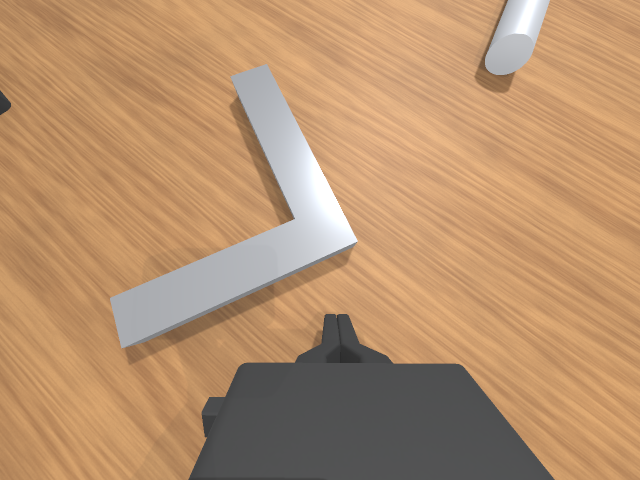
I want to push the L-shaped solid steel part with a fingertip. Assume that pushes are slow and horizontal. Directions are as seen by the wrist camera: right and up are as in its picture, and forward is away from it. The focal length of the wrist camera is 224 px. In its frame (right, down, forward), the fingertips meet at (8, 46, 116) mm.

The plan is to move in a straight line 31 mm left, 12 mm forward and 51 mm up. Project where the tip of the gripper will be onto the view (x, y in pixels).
(280, 231)

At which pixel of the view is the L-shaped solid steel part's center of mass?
(262, 206)

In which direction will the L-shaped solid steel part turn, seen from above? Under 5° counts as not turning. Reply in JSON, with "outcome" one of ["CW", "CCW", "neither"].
{"outcome": "neither"}

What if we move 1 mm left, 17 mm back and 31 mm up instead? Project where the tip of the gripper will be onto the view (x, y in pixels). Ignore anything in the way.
(336, 274)
